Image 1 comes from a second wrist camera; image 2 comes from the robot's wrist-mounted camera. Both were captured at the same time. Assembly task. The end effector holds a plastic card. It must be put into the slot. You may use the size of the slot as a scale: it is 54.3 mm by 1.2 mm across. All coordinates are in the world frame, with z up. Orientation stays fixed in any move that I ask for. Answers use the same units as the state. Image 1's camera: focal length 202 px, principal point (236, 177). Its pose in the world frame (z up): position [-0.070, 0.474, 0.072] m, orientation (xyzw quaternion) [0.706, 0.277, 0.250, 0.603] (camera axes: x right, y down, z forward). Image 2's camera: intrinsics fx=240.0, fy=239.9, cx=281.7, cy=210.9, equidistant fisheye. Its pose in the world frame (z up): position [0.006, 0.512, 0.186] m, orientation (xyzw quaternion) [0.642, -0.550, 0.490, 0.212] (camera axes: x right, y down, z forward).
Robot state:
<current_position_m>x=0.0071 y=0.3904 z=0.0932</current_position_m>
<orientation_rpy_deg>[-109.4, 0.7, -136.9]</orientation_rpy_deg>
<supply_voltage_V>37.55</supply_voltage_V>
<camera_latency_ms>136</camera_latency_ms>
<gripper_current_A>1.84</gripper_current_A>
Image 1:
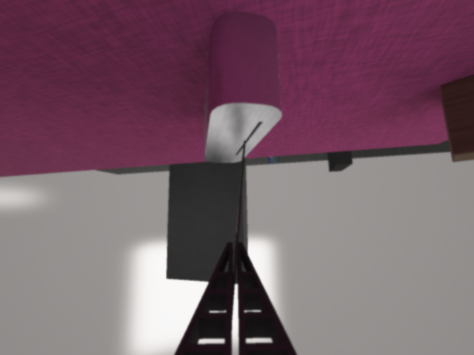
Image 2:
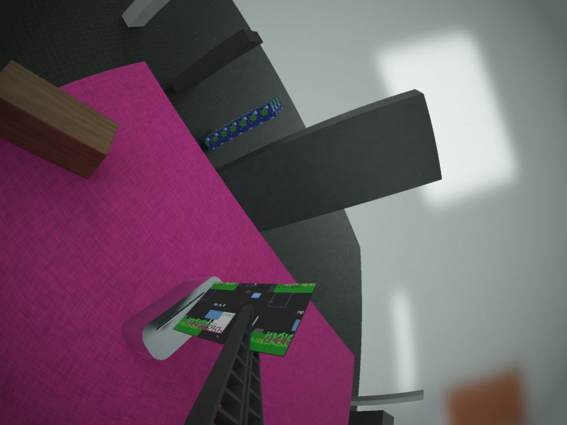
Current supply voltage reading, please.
37.55 V

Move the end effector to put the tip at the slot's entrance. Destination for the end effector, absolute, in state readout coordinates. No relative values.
x=0.0026 y=0.3977 z=0.0859
